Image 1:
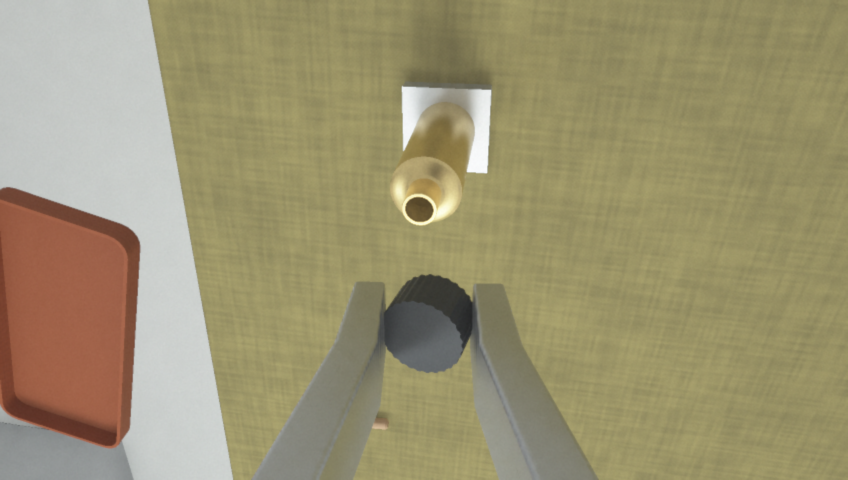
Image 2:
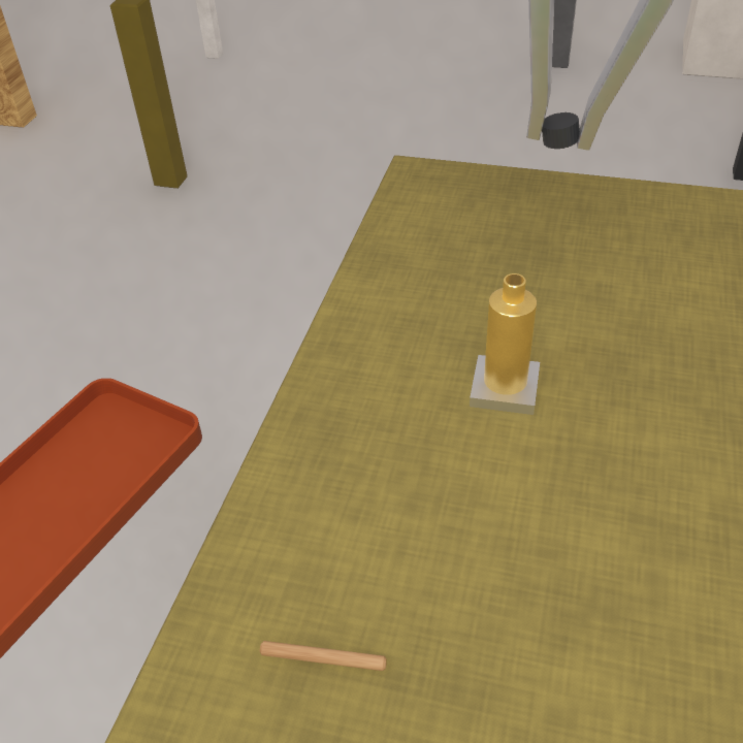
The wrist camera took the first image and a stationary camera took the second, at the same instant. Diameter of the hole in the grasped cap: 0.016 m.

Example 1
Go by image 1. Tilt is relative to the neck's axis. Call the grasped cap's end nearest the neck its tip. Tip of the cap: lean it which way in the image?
Left
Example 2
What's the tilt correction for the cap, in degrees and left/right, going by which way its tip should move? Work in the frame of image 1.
11.1° left
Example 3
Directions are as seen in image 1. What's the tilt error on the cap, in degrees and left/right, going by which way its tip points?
11.1° right
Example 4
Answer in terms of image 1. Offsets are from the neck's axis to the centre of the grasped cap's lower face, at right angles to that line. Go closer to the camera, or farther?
Farther.
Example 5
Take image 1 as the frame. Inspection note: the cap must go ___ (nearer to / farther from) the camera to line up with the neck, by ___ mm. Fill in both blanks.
Farther from, 23.3 mm
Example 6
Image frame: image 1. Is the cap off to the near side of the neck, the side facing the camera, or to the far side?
near
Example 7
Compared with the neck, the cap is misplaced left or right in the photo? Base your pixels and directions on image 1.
Right
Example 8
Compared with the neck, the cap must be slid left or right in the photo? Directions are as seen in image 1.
Left
